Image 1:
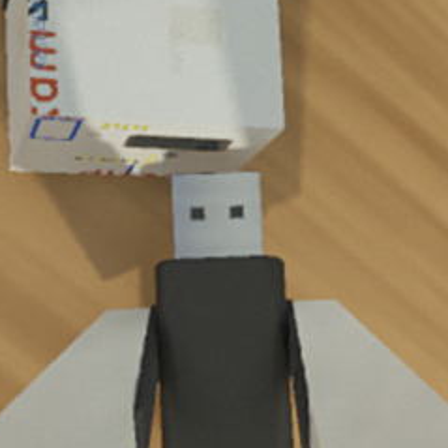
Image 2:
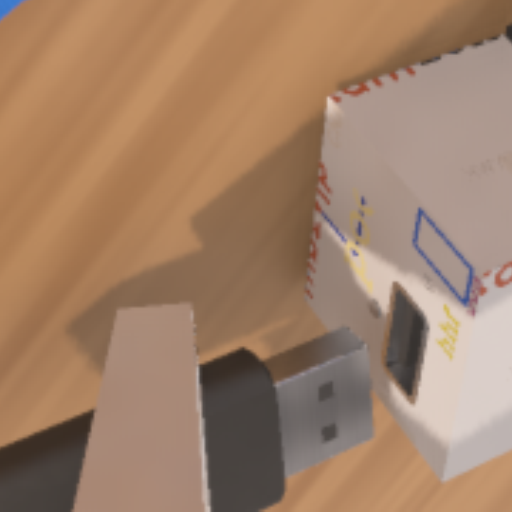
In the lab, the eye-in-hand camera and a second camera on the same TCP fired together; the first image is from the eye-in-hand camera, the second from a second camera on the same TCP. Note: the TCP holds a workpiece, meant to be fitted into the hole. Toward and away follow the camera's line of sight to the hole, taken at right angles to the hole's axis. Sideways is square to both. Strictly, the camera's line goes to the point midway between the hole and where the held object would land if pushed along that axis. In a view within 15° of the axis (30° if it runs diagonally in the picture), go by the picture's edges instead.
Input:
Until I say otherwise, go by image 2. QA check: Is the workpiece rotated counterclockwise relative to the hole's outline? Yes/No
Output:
Yes

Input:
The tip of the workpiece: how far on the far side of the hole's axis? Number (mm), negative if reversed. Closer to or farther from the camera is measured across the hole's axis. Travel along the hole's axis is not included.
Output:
5

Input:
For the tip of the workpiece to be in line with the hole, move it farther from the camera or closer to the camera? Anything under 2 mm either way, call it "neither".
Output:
Closer

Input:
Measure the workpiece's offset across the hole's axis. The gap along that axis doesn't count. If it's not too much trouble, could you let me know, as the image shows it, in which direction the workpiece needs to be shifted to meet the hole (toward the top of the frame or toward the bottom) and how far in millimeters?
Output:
Toward the top of the frame, 2 mm

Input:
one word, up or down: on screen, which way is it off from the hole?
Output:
down
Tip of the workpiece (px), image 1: [215, 176]
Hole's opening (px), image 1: [178, 143]
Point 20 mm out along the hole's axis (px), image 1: [184, 288]
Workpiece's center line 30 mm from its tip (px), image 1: [225, 392]
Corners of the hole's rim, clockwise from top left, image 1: [135, 135], [228, 140], [218, 150], [128, 145]
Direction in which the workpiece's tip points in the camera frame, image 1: [-0.06, -0.99, 0.12]
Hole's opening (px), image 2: [404, 343]
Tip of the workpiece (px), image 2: [361, 381]
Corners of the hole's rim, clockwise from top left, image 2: [397, 286], [425, 320], [411, 399], [384, 365]
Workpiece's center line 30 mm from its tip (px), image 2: [111, 490]
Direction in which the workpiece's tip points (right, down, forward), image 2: [0.88, -0.23, 0.41]
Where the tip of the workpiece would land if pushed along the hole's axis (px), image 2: [392, 367]
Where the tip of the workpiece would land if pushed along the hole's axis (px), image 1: [214, 147]

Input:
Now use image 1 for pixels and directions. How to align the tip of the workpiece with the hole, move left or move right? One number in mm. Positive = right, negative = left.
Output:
-5

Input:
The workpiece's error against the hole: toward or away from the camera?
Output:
Away

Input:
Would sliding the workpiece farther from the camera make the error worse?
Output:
Yes
